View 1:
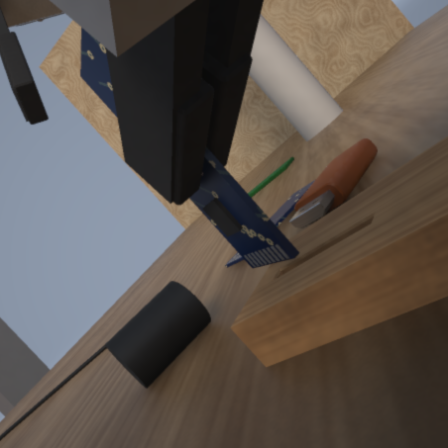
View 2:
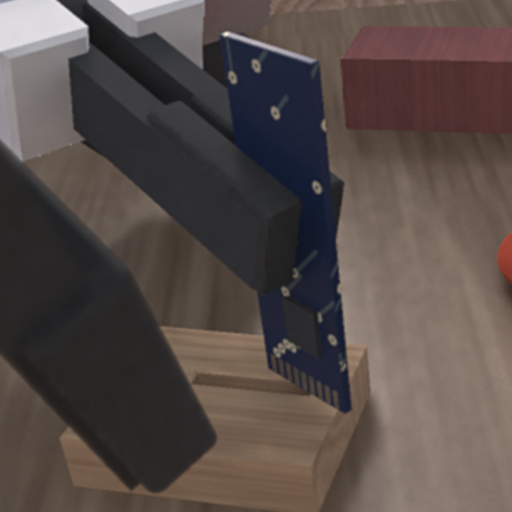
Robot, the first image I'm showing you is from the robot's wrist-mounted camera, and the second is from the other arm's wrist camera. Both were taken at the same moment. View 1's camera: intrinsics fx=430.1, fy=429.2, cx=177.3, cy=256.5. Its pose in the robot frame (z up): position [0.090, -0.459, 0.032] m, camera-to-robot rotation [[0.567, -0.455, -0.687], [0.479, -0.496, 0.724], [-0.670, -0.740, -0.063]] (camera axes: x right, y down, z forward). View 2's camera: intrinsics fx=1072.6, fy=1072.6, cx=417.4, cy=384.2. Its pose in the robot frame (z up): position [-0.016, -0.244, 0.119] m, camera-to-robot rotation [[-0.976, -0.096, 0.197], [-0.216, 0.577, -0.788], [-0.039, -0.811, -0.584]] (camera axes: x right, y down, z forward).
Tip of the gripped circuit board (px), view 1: (274, 262)
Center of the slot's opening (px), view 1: (319, 249)
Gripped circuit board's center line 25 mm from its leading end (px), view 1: (194, 173)
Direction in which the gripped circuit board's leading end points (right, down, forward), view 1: [0.67, 0.74, 0.06]
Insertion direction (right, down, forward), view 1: [0.67, 0.74, 0.06]
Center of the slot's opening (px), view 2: (252, 382)
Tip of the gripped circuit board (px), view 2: (309, 389)
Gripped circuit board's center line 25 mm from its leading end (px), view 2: (293, 261)
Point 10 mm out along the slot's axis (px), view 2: (244, 334)
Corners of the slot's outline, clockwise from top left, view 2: (197, 370), (315, 382), (309, 394), (189, 382)
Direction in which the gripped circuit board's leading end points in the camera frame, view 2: [0.04, 0.81, 0.58]
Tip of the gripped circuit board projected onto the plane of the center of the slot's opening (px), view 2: (310, 397)
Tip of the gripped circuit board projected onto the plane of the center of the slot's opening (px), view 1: (279, 268)
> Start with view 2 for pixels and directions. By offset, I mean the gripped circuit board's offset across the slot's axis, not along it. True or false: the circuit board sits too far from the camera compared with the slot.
False
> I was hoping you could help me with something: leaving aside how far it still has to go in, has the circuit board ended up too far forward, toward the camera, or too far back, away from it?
forward
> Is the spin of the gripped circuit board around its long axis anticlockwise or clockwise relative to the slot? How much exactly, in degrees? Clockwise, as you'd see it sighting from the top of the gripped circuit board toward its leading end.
32° clockwise
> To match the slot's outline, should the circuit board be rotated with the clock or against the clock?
against
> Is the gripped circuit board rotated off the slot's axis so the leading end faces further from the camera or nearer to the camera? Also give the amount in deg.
0°
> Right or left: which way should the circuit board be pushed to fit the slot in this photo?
It should be pushed to the left.
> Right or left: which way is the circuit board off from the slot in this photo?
It's off to the right.
